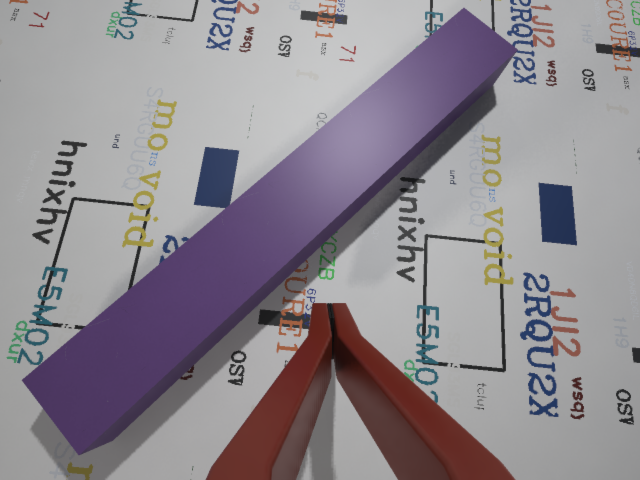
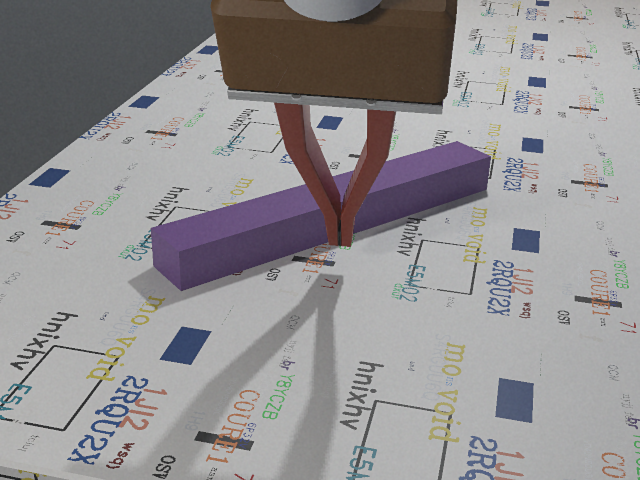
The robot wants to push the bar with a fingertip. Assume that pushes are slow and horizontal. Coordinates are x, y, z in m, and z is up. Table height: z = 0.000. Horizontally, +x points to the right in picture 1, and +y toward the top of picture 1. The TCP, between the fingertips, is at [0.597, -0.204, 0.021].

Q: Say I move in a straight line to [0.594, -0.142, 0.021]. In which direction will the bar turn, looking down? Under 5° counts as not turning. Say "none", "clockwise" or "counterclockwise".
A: none

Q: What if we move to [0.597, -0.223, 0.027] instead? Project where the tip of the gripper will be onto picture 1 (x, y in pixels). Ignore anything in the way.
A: [330, 377]

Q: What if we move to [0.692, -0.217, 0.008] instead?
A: [560, 358]

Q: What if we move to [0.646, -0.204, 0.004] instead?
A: [443, 326]
